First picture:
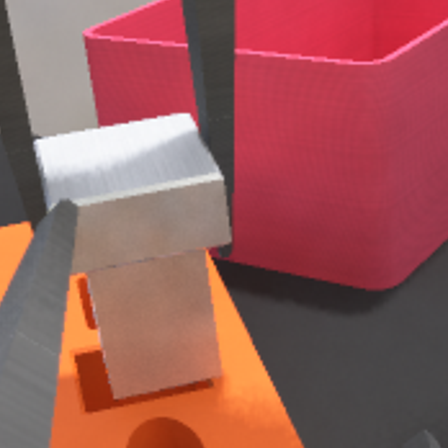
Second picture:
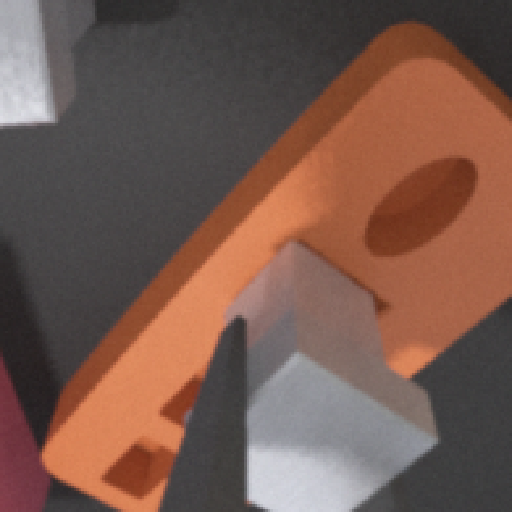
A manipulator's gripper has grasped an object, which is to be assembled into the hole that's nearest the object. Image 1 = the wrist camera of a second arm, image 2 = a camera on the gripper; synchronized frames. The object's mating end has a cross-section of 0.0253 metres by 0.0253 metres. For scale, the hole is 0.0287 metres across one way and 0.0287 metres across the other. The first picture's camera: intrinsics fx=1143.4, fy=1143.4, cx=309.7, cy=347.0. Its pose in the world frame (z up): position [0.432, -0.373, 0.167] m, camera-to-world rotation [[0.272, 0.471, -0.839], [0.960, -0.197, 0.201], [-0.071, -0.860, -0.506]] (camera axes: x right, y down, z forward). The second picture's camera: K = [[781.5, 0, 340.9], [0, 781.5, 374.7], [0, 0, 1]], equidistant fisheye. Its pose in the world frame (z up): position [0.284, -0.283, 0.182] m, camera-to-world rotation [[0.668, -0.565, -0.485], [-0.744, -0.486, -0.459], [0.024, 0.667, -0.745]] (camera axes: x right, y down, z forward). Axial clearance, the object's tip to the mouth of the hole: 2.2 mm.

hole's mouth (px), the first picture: x=139, y=367
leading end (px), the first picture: x=160, y=360
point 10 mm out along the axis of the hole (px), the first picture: x=132, y=331
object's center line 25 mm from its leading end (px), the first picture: x=143, y=270
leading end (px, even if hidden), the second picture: x=298, y=300
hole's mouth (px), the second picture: x=307, y=312
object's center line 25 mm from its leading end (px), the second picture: x=303, y=365
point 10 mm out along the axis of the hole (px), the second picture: x=307, y=337
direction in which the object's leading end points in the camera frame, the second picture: [-0.08, -0.64, 0.77]
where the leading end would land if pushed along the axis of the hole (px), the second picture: x=298, y=295
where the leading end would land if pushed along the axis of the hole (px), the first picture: x=161, y=368
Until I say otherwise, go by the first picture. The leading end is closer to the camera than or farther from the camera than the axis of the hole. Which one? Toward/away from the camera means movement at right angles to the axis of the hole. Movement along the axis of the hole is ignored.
closer
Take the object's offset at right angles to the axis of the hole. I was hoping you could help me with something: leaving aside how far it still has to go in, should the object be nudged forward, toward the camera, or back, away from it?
back
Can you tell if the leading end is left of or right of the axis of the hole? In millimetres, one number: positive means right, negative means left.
+5
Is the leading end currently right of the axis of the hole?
yes
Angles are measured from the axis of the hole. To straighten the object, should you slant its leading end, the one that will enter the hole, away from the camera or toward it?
toward
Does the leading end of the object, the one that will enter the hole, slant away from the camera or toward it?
away
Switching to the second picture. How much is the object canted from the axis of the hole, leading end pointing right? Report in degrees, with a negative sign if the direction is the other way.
-3
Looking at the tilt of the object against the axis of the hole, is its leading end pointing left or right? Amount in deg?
3 deg left
